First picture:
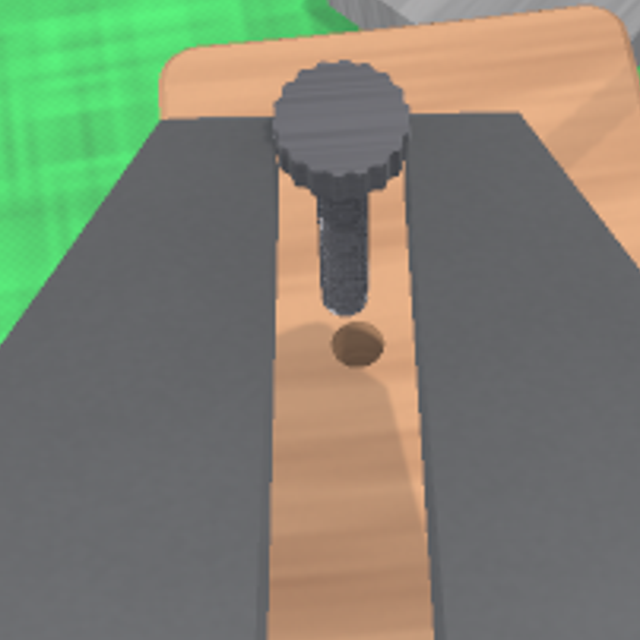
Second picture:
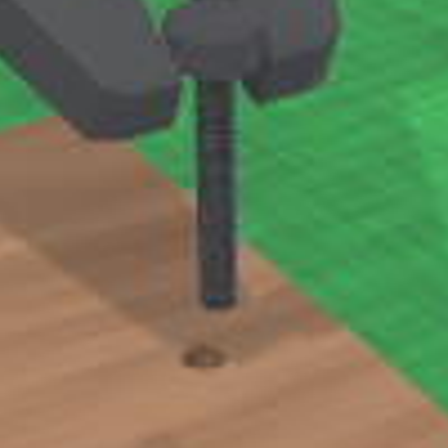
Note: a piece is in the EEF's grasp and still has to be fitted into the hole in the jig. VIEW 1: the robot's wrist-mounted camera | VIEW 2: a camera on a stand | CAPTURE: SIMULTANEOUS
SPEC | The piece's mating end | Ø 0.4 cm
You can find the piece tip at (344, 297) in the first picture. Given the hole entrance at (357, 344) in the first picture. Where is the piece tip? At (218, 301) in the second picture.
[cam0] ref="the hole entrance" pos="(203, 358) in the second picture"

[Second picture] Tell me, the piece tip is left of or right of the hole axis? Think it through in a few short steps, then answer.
Lower end at (218, 301), hole at (203, 358)
Gap along the axis ≈ 7.1 mm
Pushed straight in, it lands at (216, 362)
Its miss has a component of 12.6 px right
Scale that way ≈ 9.99 px/mm
Offset = 12.6 / 9.99 = 1.3 mm
=> Right

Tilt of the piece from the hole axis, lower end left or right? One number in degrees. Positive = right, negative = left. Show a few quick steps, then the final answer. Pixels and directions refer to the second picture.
Lower end at (218, 301)
30 mm back along its center line: (213, 23)
If it were straight, that would be at (229, 25)
The difference has a component of 15.7 px left
At about 10.76 px/mm, that's 15.7 / 10.76 = 1.5 mm
Its top leans asin(1.5 / 30) = 3° that way, so its lower end points right
=> 3

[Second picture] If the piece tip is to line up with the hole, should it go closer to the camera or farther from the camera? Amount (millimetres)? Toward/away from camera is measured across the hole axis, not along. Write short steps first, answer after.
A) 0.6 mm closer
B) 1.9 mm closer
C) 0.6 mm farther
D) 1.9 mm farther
The second picture: lower end at (218, 301), hole at (203, 358)
The first picture: lower end at (344, 297), hole at (357, 344)
Let g be the gap along the axis, d the offset away from the second picture's camera, and s the offset to the right in the second picture
s ≈ 1.3 mm
In the second picture it looks 5.6 mm out along the axis: 0.84 g + 0.54 d = 5.6
In the first picture it looks 4.1 mm out along the axis: 0.42 g - 0.76 d + 0.49 s = 4.1
Solving: g = 7.1 mm, d = -0.6 mm
=> C
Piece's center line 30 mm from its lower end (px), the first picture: (341, 119)
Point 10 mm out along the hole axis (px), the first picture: (352, 294)
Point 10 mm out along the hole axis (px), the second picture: (206, 272)
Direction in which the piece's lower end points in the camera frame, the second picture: [0.01, 0.77, 0.63]
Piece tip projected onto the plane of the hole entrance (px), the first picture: (348, 332)
